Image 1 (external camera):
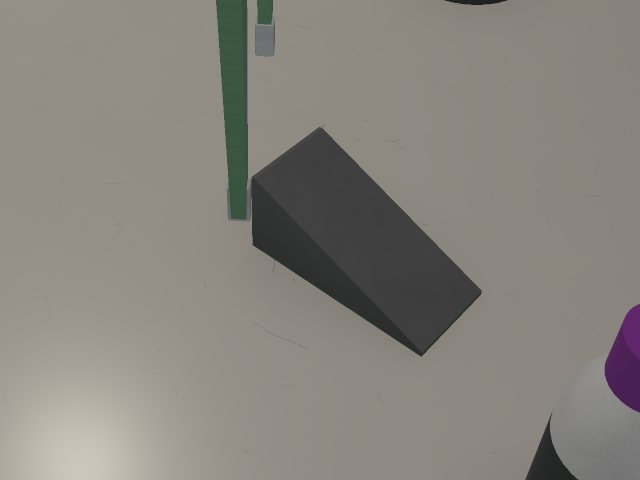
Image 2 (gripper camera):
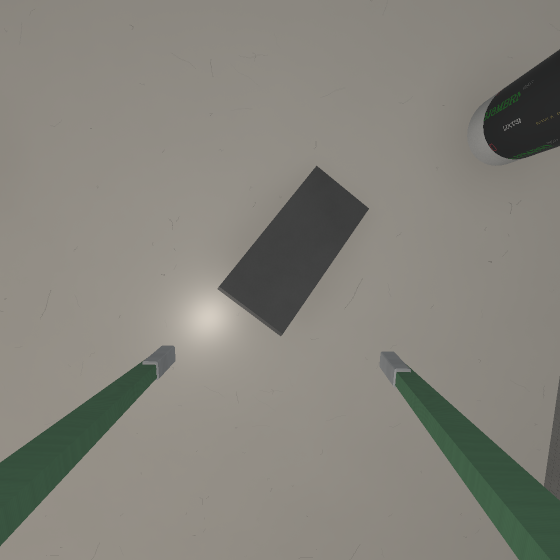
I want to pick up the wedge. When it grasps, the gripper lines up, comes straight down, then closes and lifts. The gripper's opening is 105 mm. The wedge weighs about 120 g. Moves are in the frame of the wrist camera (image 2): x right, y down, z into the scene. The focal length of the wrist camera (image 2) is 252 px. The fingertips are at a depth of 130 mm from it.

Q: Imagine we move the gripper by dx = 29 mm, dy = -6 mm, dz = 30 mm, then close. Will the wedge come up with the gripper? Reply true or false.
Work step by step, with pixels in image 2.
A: Open fingertips: [240, 330] and [407, 334]
Their height above the table: 44 mm
Way in: clear.
The fingers overlap it by 2 mm from their tips.
They only catch its edge, so the first finger pushes it aside.
Answer: false
